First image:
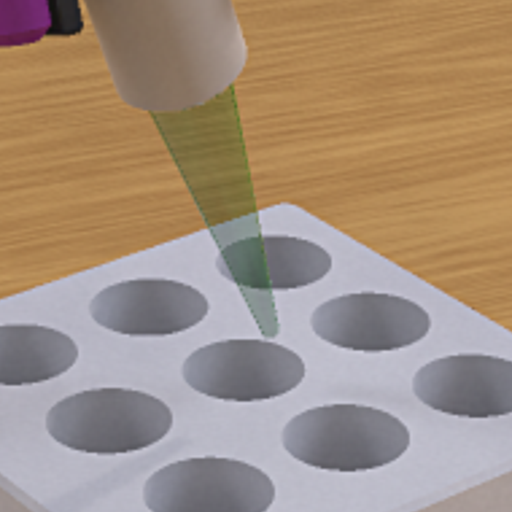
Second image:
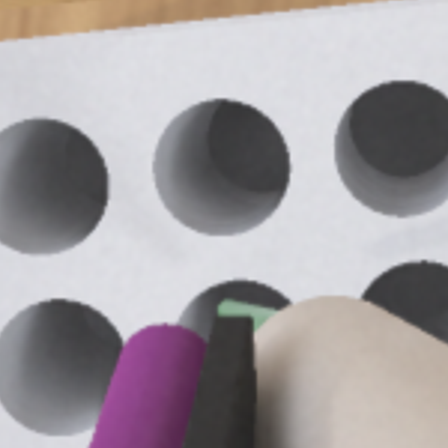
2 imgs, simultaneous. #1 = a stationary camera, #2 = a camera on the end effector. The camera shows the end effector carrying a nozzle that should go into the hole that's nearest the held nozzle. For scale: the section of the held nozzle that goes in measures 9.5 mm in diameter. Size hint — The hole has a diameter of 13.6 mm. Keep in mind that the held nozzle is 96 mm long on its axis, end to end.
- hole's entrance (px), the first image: (243, 369)
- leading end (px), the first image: (270, 332)
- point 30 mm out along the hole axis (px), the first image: (242, 121)
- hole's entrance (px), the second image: (240, 348)
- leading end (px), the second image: (228, 310)
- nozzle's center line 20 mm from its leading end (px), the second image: (275, 351)
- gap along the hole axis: 7.2 mm
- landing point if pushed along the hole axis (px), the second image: (238, 294)
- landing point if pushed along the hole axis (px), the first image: (270, 389)

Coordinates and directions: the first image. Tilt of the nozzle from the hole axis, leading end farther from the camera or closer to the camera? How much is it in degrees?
12° farther

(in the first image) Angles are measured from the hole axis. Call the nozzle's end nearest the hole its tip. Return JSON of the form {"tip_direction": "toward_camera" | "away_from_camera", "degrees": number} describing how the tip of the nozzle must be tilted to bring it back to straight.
{"tip_direction": "toward_camera", "degrees": 12}

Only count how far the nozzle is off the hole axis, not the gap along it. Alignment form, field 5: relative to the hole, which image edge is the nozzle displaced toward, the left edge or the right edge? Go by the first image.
Right edge

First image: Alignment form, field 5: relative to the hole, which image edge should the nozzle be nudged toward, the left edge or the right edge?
Left edge

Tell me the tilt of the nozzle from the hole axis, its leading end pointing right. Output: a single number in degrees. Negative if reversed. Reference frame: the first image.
15

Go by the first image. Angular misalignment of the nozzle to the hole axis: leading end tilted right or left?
right

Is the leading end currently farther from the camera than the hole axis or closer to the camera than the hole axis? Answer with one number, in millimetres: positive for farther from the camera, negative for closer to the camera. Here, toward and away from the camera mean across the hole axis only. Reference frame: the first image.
-4.4

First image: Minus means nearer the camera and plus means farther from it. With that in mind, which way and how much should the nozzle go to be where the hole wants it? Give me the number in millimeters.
+4.4 mm
